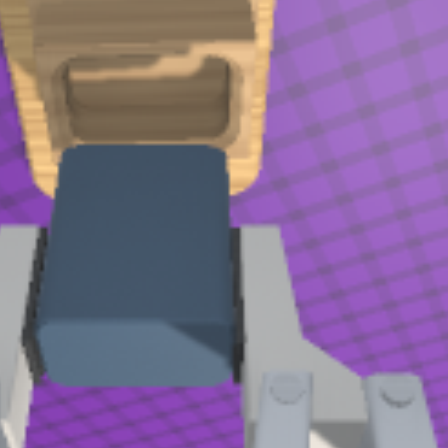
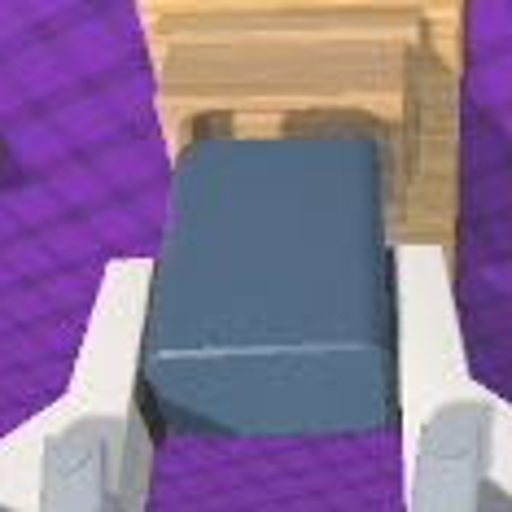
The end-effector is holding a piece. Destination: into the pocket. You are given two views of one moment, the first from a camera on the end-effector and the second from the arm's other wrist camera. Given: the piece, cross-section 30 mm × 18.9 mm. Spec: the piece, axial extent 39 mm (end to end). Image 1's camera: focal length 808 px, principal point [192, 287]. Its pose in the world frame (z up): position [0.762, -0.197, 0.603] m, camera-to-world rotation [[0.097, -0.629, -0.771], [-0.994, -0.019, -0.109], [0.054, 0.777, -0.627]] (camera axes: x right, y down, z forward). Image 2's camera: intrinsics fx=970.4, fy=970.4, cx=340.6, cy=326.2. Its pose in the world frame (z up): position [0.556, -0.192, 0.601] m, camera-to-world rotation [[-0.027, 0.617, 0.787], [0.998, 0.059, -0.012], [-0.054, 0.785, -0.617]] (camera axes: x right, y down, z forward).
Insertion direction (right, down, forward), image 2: [0.05, -0.78, 0.62]
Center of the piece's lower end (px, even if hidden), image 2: [282, 182]
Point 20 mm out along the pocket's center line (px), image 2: [276, 255]
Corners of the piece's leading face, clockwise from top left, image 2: [176, 143], [375, 132], [380, 219], [199, 228]
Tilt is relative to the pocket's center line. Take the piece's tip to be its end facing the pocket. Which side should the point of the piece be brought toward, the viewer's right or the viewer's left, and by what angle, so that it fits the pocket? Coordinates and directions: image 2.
The viewer's right, 3°
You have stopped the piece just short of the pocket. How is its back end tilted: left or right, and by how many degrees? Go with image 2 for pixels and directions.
Right, 3°
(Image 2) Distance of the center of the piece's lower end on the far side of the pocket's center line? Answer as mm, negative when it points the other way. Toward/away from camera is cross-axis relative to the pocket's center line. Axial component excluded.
-7.6
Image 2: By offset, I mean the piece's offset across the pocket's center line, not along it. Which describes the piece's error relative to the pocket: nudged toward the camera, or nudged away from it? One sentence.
It's nudged toward the camera.
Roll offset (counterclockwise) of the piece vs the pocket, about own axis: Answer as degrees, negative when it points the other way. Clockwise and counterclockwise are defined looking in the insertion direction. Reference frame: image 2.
0
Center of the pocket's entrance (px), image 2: [287, 166]
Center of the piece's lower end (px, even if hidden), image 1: [145, 181]
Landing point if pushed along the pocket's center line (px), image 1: [144, 139]
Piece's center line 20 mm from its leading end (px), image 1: [141, 263]
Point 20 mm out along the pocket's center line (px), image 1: [151, 181]
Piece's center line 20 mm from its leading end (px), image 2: [277, 282]
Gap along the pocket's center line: 12.0 mm
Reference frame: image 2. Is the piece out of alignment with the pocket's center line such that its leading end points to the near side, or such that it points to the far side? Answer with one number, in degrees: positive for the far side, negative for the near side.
1
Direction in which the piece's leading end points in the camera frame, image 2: [0.00, -0.78, 0.62]
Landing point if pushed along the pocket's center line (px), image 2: [289, 130]
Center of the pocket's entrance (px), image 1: [148, 108]
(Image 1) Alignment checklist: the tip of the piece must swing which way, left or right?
left
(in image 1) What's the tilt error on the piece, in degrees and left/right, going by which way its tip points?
3° right
